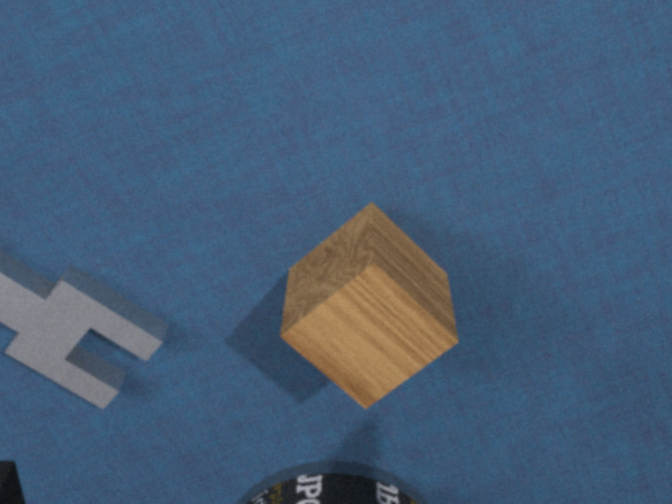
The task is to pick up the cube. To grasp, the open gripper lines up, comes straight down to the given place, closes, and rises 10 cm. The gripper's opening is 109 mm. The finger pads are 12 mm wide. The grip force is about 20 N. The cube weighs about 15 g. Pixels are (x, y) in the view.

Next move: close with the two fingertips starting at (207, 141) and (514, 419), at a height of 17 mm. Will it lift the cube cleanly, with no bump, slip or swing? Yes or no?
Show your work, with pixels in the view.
Way in: clear.
The fingers overlap it by 12 mm from their tips.
Width at the pads: 28 mm
Once gripped, the pads press on it head-on.
Weight: about 15 g
Center of mass: (368, 303), 4 mm horizontally from the middle of where it's gripped
The pads can hold that.
Answer: Yes
